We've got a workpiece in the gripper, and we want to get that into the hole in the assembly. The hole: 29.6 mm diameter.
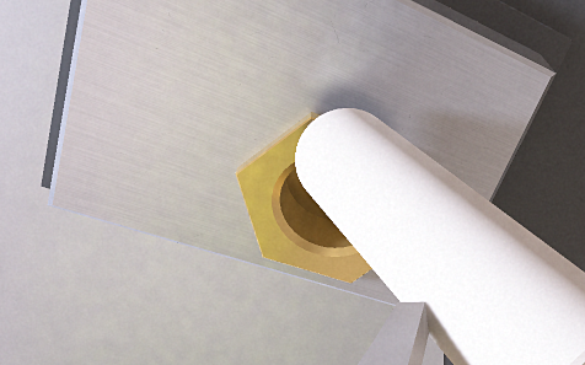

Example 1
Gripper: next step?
Tilt the workpiece's back end 19.7° left and 5.3° farther from the camera, pivoting on its leading end. Shift the workpiece 3.2 mm left and 18.4 mm farther from the camera. Then slide it straight in.

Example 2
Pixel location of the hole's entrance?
(332, 207)

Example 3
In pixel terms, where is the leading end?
(347, 159)

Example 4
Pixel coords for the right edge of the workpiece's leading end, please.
(395, 160)

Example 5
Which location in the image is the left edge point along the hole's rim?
(279, 201)

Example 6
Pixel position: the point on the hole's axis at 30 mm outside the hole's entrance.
(328, 258)

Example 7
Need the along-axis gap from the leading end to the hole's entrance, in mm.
7.2

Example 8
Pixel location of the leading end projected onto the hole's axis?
(331, 218)

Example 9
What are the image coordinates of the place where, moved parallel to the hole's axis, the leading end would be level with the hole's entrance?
(348, 149)
